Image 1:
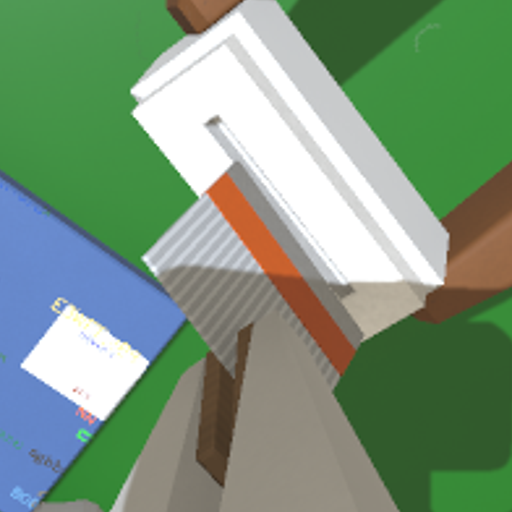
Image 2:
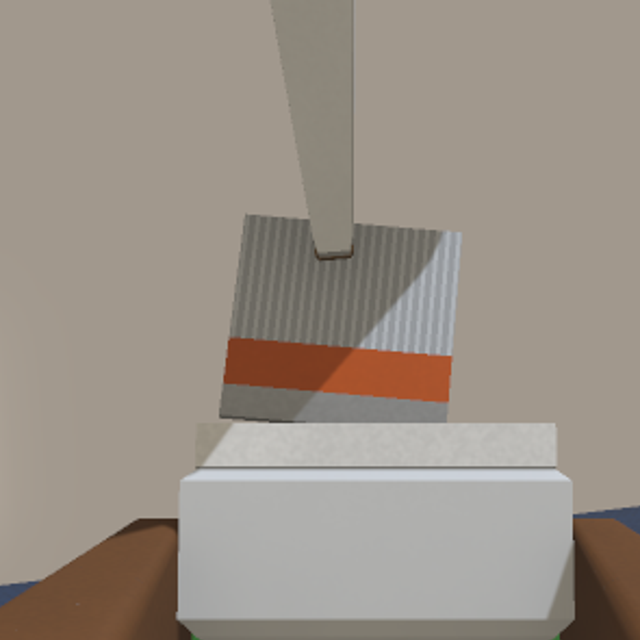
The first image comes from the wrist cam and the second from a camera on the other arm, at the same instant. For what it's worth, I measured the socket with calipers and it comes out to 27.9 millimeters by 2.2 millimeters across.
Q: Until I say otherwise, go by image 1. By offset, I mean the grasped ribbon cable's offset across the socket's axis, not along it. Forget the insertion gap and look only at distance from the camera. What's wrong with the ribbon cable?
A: Too far from the camera.
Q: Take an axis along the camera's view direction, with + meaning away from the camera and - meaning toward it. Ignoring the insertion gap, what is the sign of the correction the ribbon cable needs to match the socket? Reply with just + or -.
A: -
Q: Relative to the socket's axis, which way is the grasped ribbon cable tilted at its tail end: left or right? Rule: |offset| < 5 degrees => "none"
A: left
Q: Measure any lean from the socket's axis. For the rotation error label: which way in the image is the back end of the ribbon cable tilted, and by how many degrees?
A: Left, 9°
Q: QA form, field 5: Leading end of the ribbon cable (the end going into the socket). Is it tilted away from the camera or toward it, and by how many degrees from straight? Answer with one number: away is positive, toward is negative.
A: -4°
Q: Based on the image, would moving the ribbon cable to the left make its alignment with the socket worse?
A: No
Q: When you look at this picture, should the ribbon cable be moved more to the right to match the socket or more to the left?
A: left
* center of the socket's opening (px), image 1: [280, 211]
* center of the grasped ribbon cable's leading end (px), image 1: [299, 250]
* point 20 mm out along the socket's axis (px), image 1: [250, 285]
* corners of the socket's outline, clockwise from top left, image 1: [202, 125], [216, 116], [354, 292], [340, 300]
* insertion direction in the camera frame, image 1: [0.16, -0.45, 0.88]
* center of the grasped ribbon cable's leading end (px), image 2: [332, 426]
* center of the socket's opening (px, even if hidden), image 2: [375, 437]
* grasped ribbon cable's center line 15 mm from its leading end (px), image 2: [344, 310]
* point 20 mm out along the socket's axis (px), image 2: [375, 272]
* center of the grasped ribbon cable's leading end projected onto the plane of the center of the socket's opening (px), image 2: [332, 438]
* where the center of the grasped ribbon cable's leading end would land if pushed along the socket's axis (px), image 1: [301, 245]
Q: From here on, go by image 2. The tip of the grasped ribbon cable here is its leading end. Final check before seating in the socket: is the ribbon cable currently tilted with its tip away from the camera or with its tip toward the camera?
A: It is tilted with its tip 8° toward the camera.
